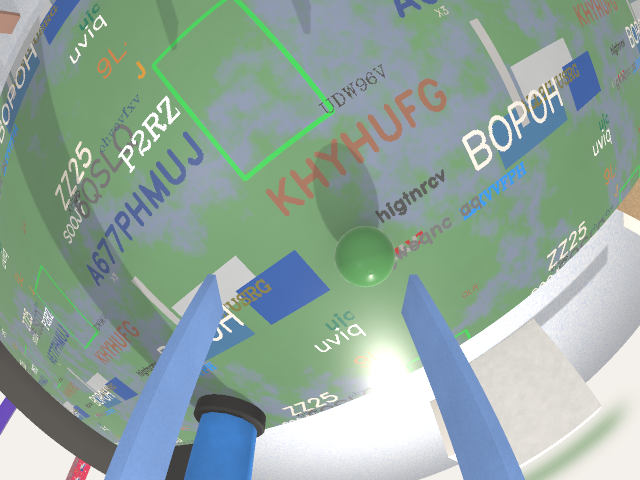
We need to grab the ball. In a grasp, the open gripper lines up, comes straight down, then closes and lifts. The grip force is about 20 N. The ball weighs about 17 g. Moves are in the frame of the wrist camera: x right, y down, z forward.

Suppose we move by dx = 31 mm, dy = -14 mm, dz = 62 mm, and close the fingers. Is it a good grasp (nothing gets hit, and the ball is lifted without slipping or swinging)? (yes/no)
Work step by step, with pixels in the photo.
Open fingertips: [304, 253] and [420, 253]
Their height above the table: 16 mm
Way in: clear.
The fingers overlap it by 22 mm from their tips.
Width at the pads: 37 mm
Once gripped, the pads press on it head-on.
Weight: about 17 g
Center of mass: [364, 256], 1 mm horizontally from the middle of where it's gripped
The pads can hold that.
Answer: yes
